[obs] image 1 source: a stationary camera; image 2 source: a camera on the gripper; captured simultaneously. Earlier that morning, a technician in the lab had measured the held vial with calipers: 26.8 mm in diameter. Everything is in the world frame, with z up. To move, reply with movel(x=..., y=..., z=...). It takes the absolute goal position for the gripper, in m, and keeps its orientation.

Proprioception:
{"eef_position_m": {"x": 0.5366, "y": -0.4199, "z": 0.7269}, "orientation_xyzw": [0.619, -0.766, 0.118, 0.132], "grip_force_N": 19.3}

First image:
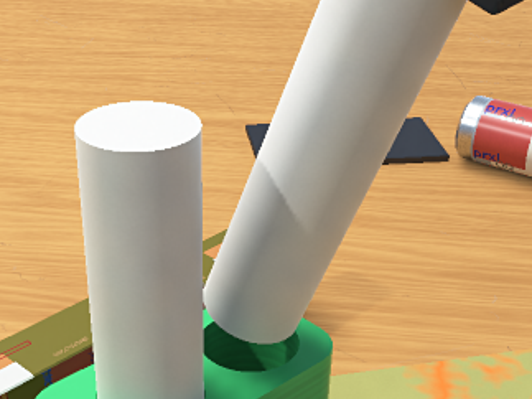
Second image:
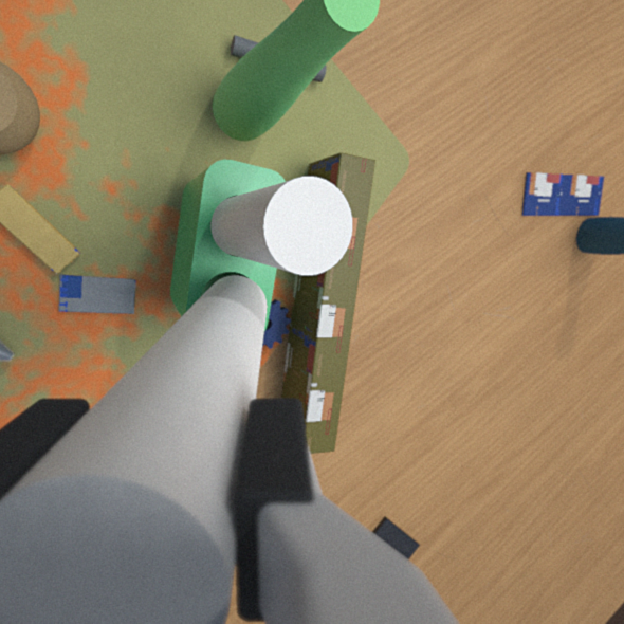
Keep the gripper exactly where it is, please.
movel(x=0.5366, y=-0.4199, z=0.7269)

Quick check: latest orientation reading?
[0.619, -0.766, 0.118, 0.132]
